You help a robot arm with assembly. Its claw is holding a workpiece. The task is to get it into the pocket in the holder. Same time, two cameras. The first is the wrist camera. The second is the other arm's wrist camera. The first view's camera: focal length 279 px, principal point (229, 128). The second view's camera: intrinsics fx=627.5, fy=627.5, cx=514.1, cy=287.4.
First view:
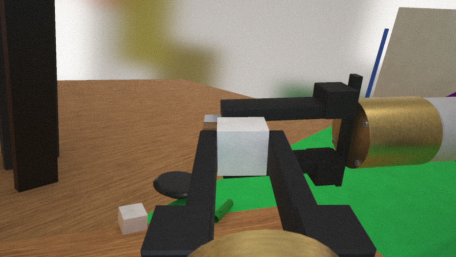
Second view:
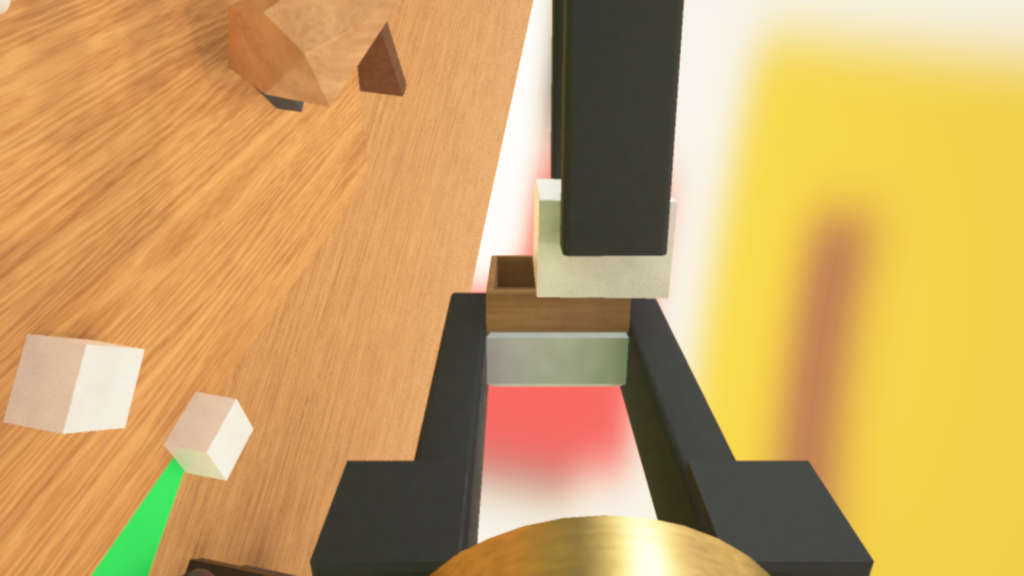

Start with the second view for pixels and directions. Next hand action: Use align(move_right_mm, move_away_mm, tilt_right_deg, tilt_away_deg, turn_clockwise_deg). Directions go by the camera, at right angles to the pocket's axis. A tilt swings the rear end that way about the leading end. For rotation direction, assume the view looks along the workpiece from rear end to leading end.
align(-11.4, 7.2, -1, 0, 0)
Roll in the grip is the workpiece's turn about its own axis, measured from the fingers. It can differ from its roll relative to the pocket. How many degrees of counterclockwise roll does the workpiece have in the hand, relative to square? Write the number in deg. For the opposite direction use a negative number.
0
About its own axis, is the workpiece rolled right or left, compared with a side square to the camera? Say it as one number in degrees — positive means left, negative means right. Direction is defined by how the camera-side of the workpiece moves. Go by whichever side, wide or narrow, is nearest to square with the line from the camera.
-8
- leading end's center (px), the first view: (240, 138)
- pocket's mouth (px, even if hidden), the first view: (228, 150)
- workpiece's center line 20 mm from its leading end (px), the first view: (242, 150)
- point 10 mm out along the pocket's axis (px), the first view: (229, 157)
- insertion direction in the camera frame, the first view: [-0.02, -0.40, 0.92]
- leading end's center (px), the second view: (594, 278)
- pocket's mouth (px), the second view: (554, 271)
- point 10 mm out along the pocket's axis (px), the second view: (554, 237)
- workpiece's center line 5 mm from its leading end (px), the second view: (595, 260)
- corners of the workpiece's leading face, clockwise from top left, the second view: (533, 261), (642, 262), (668, 298), (536, 297)
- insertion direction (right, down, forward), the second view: [0.00, 0.95, 0.31]
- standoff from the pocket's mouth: 0.5 mm
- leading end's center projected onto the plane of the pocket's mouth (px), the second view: (594, 279)
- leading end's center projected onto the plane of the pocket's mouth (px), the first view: (240, 138)
